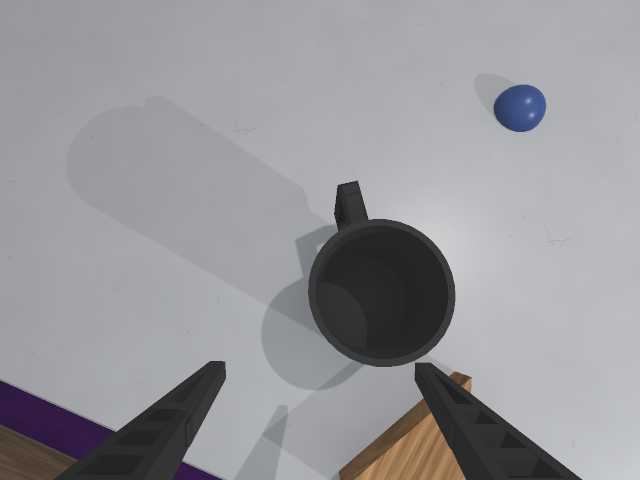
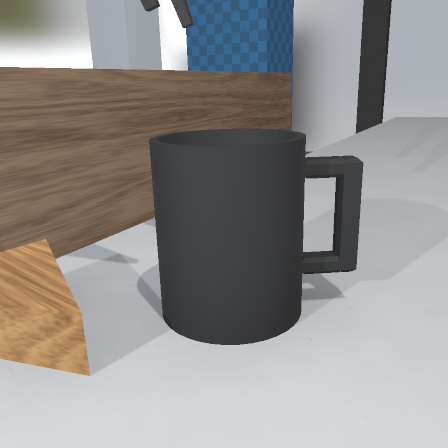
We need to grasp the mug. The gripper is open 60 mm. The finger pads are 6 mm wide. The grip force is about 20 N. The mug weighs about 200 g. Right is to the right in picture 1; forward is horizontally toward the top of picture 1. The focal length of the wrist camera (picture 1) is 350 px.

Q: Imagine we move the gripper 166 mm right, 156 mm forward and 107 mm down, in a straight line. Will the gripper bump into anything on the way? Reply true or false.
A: false

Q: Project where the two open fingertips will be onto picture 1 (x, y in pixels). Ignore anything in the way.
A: (509, 120) and (593, 120)

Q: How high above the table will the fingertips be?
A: 38 mm
